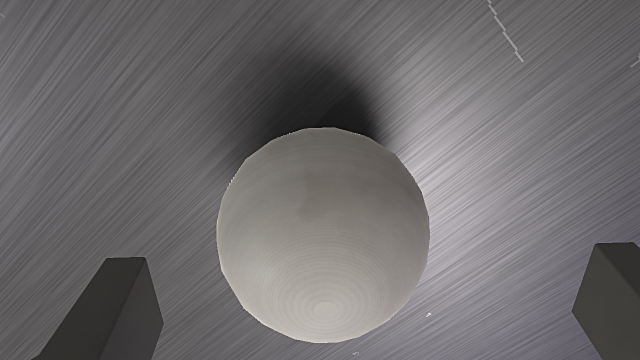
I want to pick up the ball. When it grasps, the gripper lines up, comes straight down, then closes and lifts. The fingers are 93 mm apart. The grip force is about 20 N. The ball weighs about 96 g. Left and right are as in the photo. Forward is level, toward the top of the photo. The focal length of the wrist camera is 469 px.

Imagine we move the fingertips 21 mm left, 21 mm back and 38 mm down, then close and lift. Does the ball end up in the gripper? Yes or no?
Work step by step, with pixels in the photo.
Open fingertips: [135, 256] and [436, 247]
Their height above the table: 42 mm
Way in: clear.
The fingers overlap it by 25 mm from their tips.
Width at the pads: 64 mm
Once gripped, the pads press on it about 10° from head-on.
Weight: about 96 g
Center of mass: [323, 232], 1 mm horizontally from the middle of where it's gripped
The pads can hold that.
Answer: Yes

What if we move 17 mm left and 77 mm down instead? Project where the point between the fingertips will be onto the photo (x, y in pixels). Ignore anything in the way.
[299, 135]
